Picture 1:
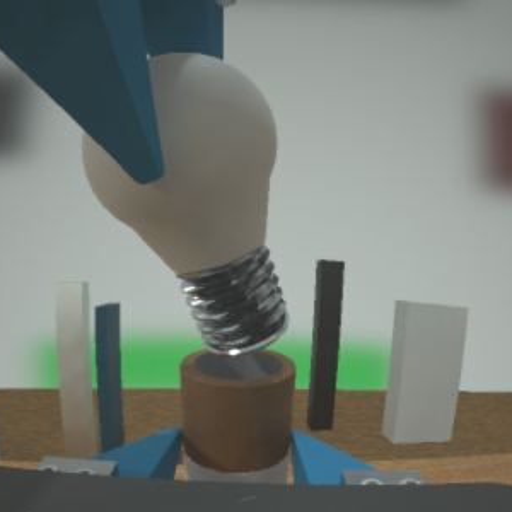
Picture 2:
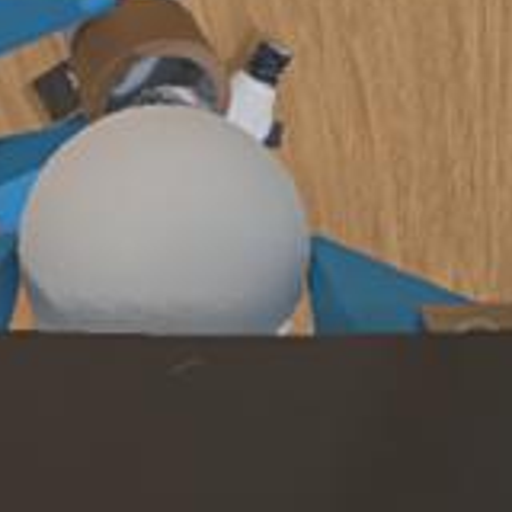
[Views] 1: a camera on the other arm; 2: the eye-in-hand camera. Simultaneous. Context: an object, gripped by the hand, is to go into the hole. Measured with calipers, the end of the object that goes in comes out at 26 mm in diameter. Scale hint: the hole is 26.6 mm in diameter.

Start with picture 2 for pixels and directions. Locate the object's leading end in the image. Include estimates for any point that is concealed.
(172, 138)
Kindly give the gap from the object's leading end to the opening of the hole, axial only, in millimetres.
9.4 mm
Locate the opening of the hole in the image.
(162, 106)
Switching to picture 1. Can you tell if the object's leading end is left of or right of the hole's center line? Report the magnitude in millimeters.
Right, 2.5 mm
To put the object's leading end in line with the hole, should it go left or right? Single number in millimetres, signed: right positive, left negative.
-2.5
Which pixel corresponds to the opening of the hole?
(238, 362)
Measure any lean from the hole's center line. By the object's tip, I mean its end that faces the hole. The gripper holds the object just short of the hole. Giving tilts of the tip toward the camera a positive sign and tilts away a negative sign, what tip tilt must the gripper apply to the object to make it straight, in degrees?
+13°
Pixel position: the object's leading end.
(247, 332)
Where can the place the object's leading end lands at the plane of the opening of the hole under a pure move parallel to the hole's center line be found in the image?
(246, 363)
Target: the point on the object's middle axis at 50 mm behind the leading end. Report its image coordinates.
(186, 164)
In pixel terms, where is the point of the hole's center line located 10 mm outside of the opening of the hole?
(238, 330)
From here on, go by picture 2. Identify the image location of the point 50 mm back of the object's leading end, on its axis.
(165, 236)
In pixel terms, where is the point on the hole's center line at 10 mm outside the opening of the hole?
(173, 130)
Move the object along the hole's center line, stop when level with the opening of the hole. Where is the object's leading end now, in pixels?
(162, 115)
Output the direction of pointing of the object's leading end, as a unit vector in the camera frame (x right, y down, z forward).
[0.00, -0.33, 0.94]
